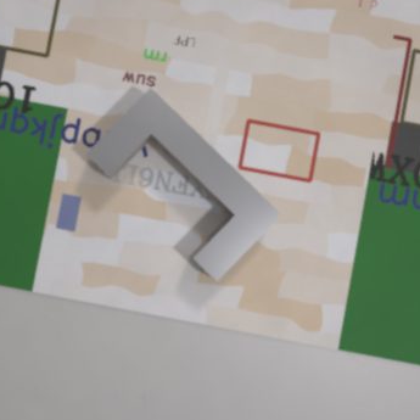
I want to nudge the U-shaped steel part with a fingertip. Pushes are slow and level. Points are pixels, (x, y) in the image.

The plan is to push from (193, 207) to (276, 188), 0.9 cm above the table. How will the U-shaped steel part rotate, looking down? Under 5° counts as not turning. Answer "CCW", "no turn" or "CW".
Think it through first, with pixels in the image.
In the image, it goes mostly right.
The center of mass is at (189, 177).
The push's line passes below the center of mass.
Pushing right, below the center of mass, turns it counterclockwise.
Answer: CCW
